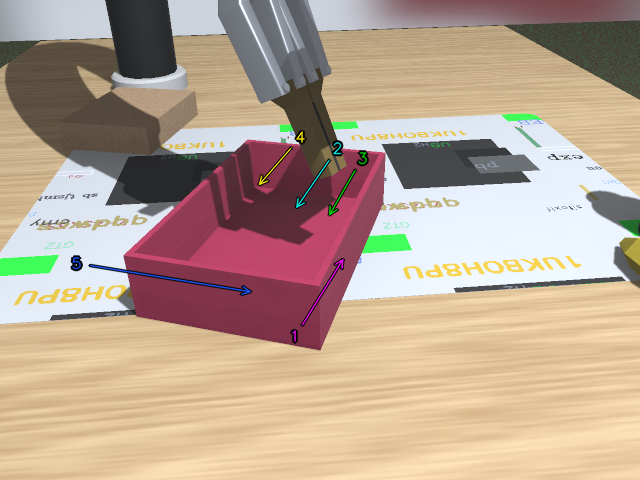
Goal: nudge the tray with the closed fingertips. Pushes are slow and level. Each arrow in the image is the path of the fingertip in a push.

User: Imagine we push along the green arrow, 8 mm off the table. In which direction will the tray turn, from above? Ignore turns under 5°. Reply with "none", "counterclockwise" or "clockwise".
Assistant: clockwise
